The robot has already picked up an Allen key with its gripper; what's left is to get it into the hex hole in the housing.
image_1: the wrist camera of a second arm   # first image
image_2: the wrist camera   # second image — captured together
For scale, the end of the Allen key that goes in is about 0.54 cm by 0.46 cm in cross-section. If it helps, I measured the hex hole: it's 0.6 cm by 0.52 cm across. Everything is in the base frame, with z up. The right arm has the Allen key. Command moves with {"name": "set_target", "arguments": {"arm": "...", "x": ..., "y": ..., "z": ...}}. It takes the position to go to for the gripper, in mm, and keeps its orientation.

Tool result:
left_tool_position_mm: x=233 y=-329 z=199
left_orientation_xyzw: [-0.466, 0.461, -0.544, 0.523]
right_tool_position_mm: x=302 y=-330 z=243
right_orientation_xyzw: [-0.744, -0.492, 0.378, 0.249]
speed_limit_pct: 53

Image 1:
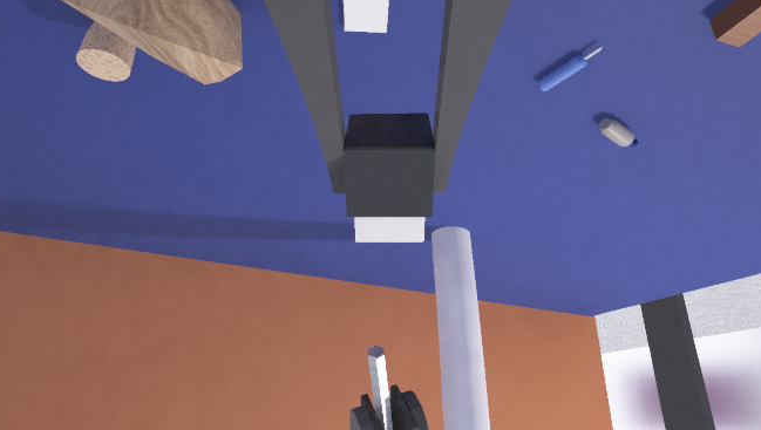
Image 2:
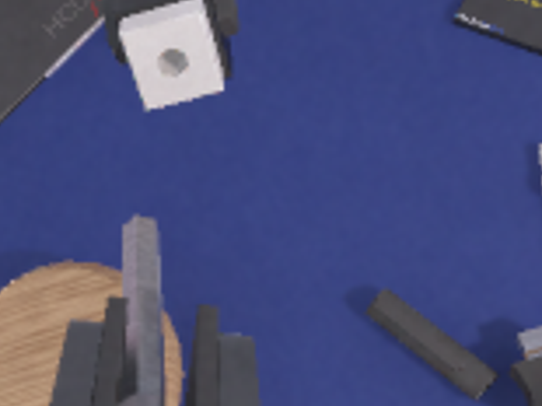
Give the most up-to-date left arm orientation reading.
[-0.466, 0.461, -0.544, 0.523]
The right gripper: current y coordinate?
-330 mm
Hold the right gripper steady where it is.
{"name": "set_target", "arguments": {"arm": "right", "x": 302, "y": -330, "z": 243}}
